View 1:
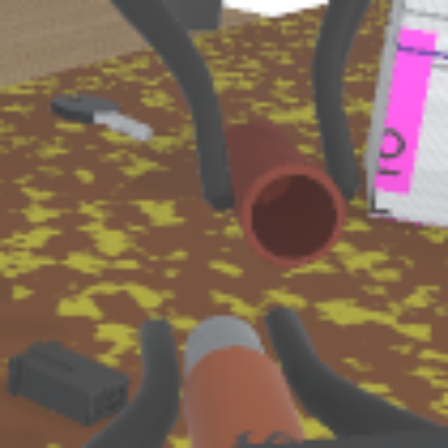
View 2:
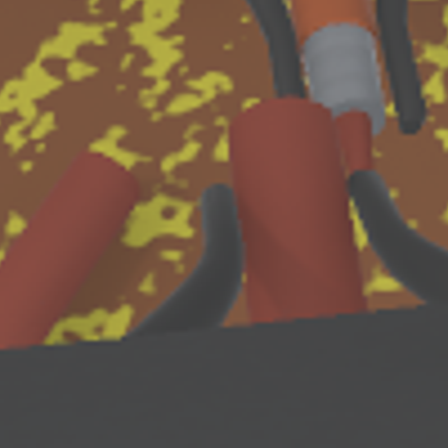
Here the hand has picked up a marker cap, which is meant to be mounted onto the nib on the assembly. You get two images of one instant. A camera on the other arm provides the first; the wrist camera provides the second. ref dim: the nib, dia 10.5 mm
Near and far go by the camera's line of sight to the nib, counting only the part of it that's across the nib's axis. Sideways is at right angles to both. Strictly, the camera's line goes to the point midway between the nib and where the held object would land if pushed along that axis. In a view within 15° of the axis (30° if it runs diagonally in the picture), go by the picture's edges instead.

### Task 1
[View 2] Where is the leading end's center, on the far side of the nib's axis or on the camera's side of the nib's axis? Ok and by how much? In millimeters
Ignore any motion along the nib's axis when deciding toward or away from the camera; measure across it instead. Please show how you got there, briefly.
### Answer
View 2: leading end at [281, 128], nib at [362, 175]
View 1: leading end at [294, 217], nib at [215, 327]
Let g be the gap along the axis, d the offset away from view 2's camera, and s the offset to the right in view 2
s ≈ -9.2 mm
In view 2 it looks -7.6 mm out along the axis: 0.81 g + 0.58 d + 0.02 s = -7.6
In view 1 it looks 11.1 mm out along the axis: 0.34 g - 0.89 d + 0.3 s = 11.1
Solving: g = 1.6 mm, d = -15.0 mm
So: 15.0 mm to the camera's side
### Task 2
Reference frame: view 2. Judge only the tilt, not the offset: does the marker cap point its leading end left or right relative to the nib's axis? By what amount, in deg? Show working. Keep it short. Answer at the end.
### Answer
Leading end at [281, 128]
20 mm back along its center line: [301, 268]
If it were straight, that would be at [302, 263]
The difference has a component of 1.6 px left
At about 8.64 px/mm, that's 1.6 / 8.64 = 0.2 mm
Its rear end leans asin(0.2 / 20) = 1° that way, so its leading end points right
So: 1 degree right
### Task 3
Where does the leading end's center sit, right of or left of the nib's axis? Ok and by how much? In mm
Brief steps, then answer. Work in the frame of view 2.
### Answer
Leading end at [281, 128], nib at [362, 175]
Gap along the axis ≈ 1.5 mm
Pushed straight on, it lands at [279, 119]
Its miss has a component of 71.7 px left
Scale that way ≈ 7.77 px/mm
Offset = 71.7 / 7.77 = 9.2 mm
So: 9.2 mm left
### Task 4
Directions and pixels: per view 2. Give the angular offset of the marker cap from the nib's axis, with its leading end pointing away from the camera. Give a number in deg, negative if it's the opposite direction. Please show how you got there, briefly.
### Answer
If it were straight, the marker cap would be seen about 52° from end-on
It's seen about 55° from end-on
Its rear end leans 55 - 52 = 3° away from the camera, so its leading end points towards the camera
So: -3
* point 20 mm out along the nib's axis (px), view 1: [203, 282]
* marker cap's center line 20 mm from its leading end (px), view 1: [274, 190]
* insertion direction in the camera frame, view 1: [0.11, 0.32, -0.94]
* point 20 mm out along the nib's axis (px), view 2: [387, 303]
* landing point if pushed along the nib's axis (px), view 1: [295, 220]
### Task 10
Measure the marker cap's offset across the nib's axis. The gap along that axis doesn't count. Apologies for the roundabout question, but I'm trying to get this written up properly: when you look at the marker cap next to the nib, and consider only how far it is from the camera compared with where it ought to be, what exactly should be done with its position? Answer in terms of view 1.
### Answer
Move it farther from the camera
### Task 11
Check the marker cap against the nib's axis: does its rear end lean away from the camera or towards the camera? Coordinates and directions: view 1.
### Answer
away
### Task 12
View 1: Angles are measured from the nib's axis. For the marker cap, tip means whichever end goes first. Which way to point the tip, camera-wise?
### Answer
Away from the camera.
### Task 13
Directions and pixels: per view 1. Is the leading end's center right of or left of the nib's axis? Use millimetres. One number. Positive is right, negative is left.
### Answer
14.8
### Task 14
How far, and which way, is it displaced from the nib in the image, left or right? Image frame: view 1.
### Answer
14.8 mm right
